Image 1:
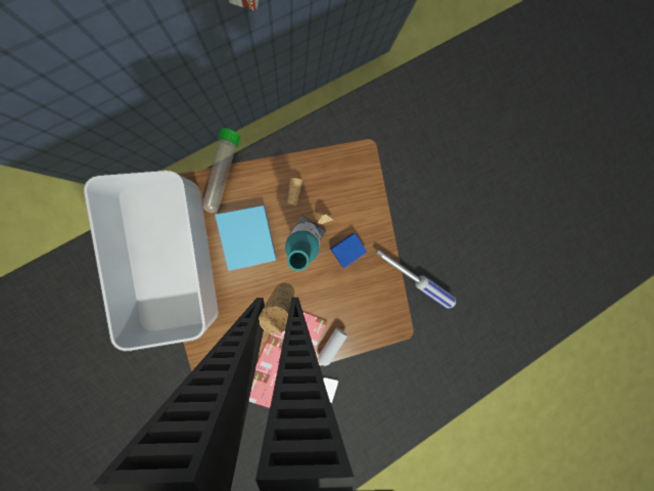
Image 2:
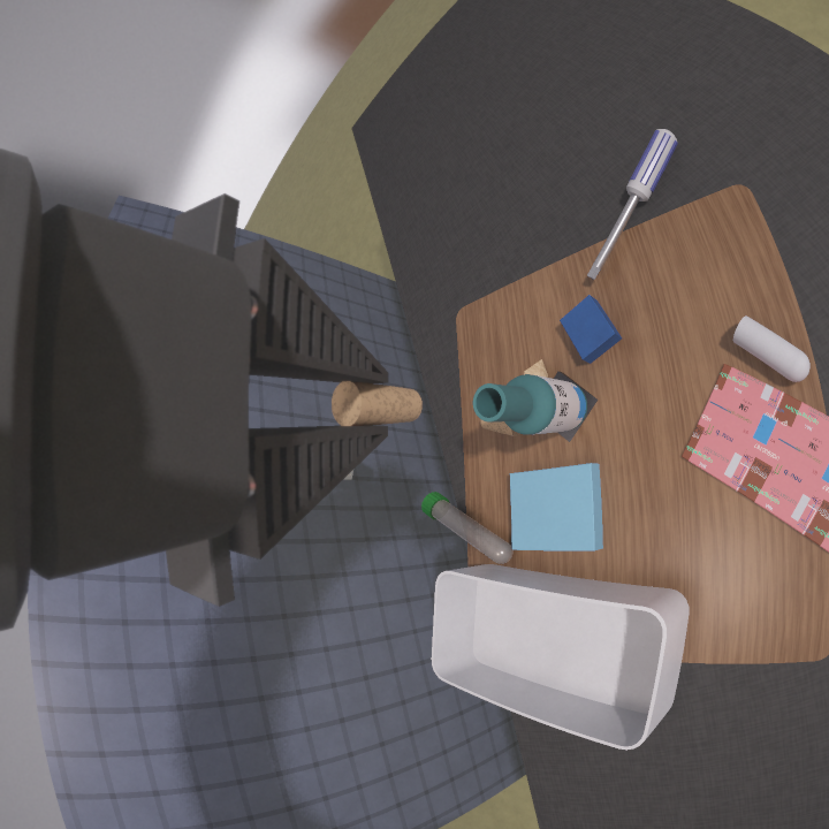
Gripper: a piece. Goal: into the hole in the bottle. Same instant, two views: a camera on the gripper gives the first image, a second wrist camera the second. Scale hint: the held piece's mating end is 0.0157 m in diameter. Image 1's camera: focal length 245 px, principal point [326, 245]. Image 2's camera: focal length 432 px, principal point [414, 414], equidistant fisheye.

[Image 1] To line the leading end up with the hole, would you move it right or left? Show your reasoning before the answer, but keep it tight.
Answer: Leading end at [284, 292], hole at [298, 260]
Gap along the axis ≈ 67.5 mm
Pushed straight in, it lands at [295, 261]
Its miss has a component of 2.3 px left
Scale that way ≈ 1.07 px/mm
Offset = 2.3 / 1.07 = 2.1 mm
So: right
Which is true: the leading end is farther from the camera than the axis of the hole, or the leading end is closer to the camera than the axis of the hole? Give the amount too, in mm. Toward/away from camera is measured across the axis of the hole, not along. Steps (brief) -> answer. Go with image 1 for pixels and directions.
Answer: Image 1: leading end at [284, 292], hole at [298, 260]
Image 2: leading end at [409, 405], hole at [488, 402]
Let g be the gap along the axis, d the offset away from image 1's camera, and s the offset to the right in image 1
s ≈ -2.1 mm
In image 1 it looks 22.8 mm out along the axis: 0.31 g + 0.95 d + 0.01 s = 22.8
In image 2 it looks 33.1 mm out along the axis: 0.5 g - 0.82 d - 0.26 s = 33.1
Solving: g = 68.1 mm, d = 1.8 mm
So: 1.8 mm farther
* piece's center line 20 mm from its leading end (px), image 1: [279, 306]
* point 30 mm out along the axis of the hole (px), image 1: [294, 271]
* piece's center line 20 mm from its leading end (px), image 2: [375, 404]
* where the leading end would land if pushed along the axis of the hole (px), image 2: [490, 407]
